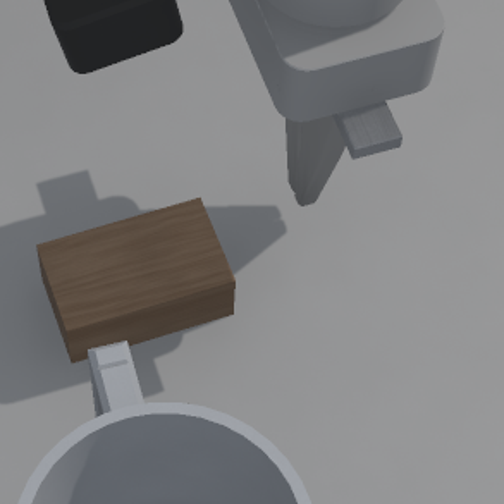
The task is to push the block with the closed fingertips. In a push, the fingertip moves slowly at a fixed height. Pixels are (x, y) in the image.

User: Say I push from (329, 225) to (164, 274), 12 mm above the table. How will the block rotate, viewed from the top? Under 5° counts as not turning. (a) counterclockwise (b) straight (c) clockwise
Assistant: b
